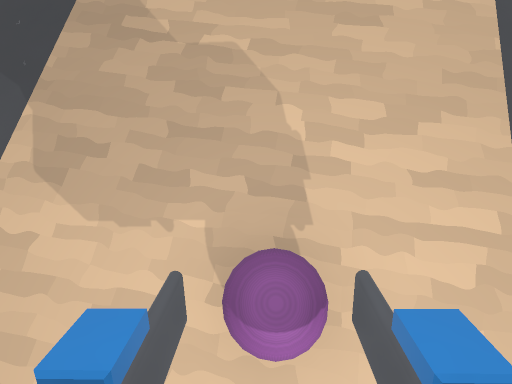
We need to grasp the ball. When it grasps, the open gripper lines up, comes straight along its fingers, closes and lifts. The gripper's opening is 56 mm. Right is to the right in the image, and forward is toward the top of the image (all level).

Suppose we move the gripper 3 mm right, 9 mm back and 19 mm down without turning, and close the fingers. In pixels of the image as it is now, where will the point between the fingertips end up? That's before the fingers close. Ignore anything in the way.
[275, 321]

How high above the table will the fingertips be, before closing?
19 mm

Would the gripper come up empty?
No

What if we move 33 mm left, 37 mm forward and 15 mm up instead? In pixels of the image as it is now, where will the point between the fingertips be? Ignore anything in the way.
[168, 178]

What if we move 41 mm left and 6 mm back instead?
[147, 313]

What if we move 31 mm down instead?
[268, 295]

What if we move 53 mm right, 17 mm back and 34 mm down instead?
[396, 338]

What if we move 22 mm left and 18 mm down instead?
[211, 295]
